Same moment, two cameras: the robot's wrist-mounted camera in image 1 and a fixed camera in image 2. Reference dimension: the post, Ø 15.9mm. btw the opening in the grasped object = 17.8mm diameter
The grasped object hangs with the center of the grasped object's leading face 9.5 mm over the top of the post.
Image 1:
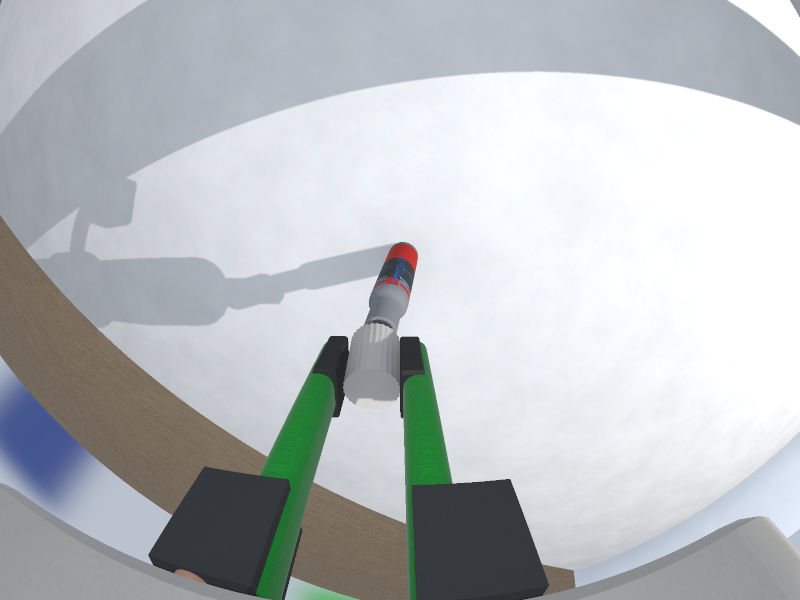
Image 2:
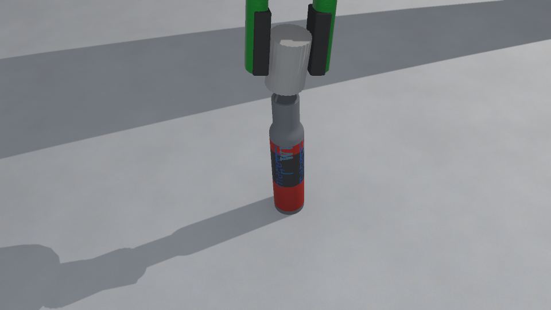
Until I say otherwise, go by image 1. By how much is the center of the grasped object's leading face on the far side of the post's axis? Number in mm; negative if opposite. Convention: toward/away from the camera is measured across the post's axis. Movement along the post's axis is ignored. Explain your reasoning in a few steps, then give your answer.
Image 1: leading end at [375, 343], post at [379, 331]
Image 2: leading end at [284, 83], post at [285, 97]
Let g be the gap along the axis, d the offset away from image 1's camera, and s the offset to the right in image 1
s ≈ -0.1 mm
In image 1 it looks 5.7 mm out along the axis: 0.58 g + 0.81 d = 5.7
In image 2 it looks 7.3 mm out along the axis: 0.78 g - 0.62 d - 0.1 s = 7.3
Solving: g = 9.5 mm, d = 0.2 mm
Final answer: 0.2
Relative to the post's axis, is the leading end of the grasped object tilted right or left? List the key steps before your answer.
Leading end at [375, 343]
20 mm back along its center line: [373, 373]
If it were straight, that would be at [366, 372]
The difference has a component of 6.4 px right
At about 2.51 px/mm, that's 6.4 / 2.51 = 2.5 mm
Its rear end leans asin(2.5 / 20) = 7° that way, so its leading end points left
Final answer: left
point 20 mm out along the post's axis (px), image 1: [371, 357]
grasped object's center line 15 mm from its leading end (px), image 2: [287, 60]
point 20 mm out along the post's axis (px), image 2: [284, 67]
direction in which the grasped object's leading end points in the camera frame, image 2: [-0.09, 0.70, 0.71]
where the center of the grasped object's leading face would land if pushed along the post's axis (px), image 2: [285, 97]
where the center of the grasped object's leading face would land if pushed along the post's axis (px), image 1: [379, 331]
